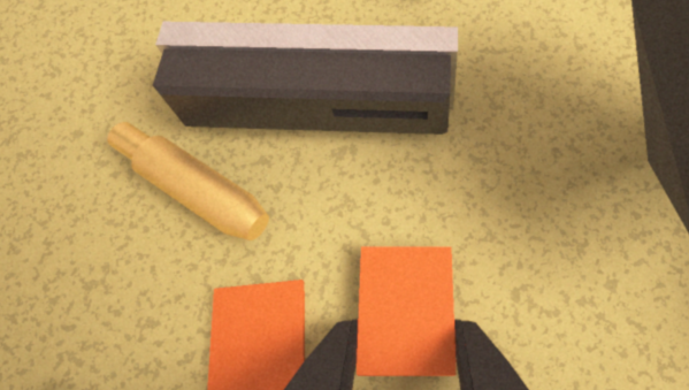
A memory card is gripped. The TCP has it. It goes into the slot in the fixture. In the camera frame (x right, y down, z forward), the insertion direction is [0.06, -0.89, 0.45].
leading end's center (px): (406, 247)
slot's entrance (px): (380, 114)
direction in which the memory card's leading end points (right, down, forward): [0.00, -0.89, 0.46]
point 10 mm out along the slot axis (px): (377, 146)
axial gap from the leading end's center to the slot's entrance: 32.8 mm
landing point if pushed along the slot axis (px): (412, 139)
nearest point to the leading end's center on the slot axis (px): (369, 228)
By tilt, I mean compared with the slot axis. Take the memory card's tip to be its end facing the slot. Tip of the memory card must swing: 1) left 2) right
2
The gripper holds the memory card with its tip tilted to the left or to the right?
The tip is tilted to the left.
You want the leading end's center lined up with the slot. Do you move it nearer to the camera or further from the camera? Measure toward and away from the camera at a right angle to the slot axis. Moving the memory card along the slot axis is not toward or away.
nearer
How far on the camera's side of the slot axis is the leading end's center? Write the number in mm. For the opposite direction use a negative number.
-13.2
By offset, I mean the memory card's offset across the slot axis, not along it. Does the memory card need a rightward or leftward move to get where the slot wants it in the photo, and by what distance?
Leftward, 9.7 mm
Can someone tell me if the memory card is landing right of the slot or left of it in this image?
It's landing right of it.
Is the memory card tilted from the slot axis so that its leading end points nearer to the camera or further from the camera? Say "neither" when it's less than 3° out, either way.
neither
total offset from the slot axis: 16.4 mm
